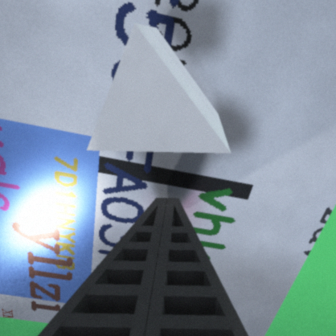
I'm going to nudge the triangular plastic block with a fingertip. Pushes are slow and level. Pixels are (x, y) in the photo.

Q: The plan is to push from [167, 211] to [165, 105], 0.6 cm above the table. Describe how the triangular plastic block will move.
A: It slides along with almost no turn.
